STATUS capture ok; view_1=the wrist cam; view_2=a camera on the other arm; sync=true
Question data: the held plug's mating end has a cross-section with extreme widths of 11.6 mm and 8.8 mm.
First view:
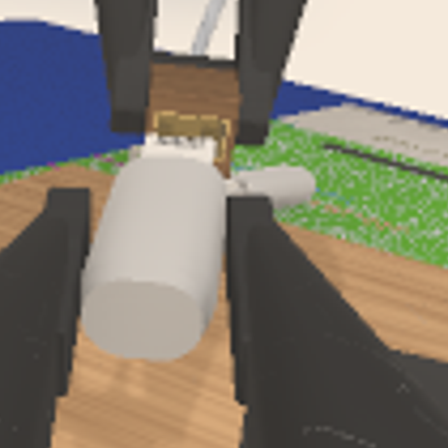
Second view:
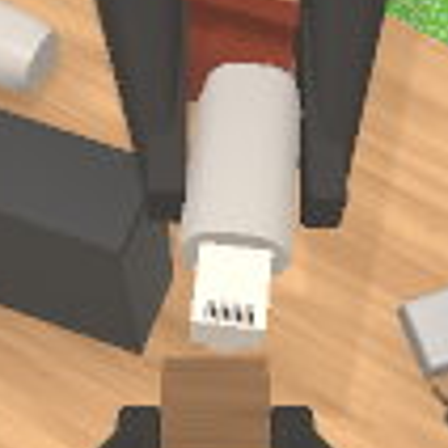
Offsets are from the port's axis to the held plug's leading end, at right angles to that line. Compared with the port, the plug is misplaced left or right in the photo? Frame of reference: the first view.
Left

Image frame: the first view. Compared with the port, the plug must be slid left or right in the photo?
Right

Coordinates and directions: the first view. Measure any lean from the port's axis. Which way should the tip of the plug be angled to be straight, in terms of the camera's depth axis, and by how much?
Away from the camera, 2°

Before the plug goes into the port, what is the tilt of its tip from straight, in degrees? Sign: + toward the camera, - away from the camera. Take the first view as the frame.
+2°

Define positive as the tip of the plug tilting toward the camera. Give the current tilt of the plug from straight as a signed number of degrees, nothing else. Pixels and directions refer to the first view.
2

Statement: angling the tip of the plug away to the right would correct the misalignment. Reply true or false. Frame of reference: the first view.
false
